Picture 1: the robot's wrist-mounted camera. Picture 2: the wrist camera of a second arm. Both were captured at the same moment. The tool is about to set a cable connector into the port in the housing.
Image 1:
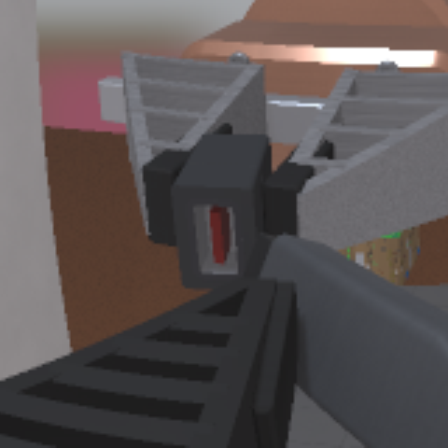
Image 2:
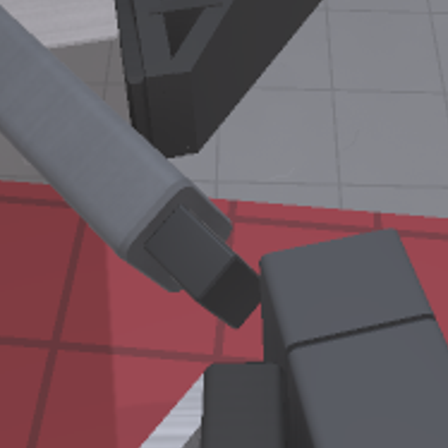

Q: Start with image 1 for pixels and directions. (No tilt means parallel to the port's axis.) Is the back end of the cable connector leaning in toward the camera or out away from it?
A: toward
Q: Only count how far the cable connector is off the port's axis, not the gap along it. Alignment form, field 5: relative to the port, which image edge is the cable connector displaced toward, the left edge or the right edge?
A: Right edge
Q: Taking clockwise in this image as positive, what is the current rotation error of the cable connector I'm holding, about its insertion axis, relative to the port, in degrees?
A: +26°
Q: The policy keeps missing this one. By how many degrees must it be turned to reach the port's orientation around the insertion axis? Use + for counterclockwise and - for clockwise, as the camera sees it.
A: 26°
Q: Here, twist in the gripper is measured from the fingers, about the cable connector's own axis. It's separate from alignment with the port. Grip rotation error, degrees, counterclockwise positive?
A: -24°
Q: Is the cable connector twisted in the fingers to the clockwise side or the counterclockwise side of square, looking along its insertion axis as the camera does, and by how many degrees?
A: the clockwise side, 24 degrees
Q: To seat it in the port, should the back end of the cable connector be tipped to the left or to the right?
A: left
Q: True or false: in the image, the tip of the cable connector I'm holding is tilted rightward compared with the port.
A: False
